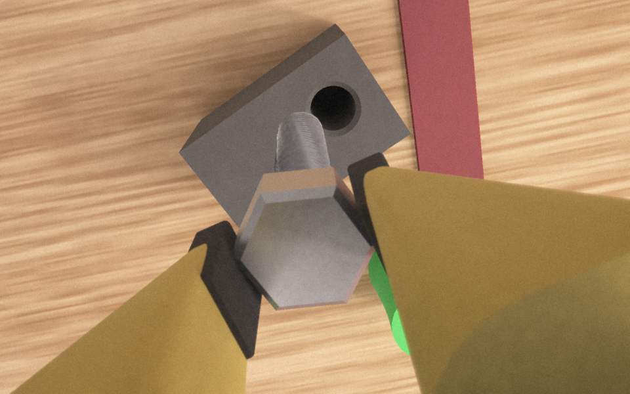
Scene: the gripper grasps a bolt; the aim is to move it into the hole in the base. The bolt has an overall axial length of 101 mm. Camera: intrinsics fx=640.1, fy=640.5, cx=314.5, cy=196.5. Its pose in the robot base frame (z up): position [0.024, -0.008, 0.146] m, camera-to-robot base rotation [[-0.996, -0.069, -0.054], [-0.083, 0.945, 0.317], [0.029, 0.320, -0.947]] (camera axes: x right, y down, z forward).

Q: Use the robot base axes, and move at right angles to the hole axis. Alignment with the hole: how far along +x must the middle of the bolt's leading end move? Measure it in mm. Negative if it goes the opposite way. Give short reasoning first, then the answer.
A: Move right ≈ 12.7 mm, along [-1.00, -0.08, 0.00]
Move down in the image ≈ -2.7 mm, along [-0.08, 1.00, 0.00]
x: 12.7 × -1.0 + -2.7 × -0.08 = -12.5 mm
=> -12.5

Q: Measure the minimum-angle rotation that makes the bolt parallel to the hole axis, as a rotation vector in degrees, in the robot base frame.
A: [0, 0, 0]

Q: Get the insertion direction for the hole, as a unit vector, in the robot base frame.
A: [0.00, 0.00, -1.00]

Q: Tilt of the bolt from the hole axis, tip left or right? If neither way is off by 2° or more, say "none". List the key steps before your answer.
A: Tip at (300, 133)
50 mm back along its center line: (302, 176)
If it were straight, that would be at (302, 176)
The difference has a component of 0.0 px left
At about 3.74 px/mm, that's 0.0 / 3.74 = 0.0 mm
Its rear end leans asin(0.0 / 50) = 0° that way
=> none

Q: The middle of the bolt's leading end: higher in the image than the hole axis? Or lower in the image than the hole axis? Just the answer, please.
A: Lower

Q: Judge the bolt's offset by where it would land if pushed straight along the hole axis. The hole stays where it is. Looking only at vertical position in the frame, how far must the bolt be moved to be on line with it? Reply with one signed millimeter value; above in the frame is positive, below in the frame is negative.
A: +2.7 mm
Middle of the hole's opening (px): (333, 109)
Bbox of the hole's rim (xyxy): [310, 86, 356, 131]
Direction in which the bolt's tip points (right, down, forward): [-0.03, -0.32, 0.95]
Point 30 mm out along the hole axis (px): (338, 126)
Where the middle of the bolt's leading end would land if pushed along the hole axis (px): (300, 116)
